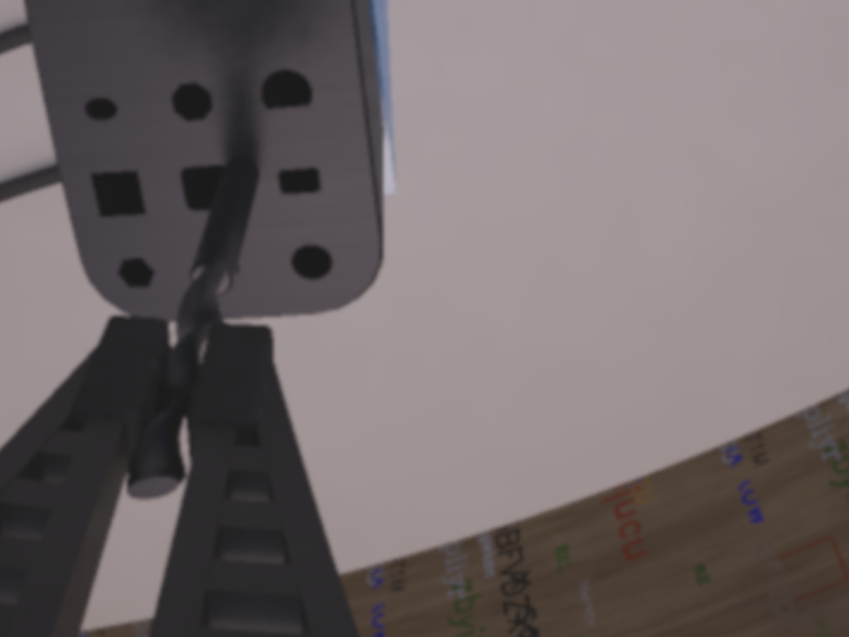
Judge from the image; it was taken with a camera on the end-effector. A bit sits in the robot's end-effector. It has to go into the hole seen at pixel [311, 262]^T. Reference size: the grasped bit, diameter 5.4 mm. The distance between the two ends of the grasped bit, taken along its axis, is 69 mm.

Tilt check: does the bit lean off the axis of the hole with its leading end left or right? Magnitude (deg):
0 degrees
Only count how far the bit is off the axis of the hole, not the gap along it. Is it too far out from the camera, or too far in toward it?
Too far in toward the camera, 13 mm.
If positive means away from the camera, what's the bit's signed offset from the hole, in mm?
-13 mm
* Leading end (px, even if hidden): [242, 171]
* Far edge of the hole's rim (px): [308, 279]
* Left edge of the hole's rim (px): [291, 258]
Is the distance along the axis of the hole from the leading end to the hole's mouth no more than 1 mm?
Yes
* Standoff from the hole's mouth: 0 mm
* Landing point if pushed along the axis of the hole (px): [242, 171]
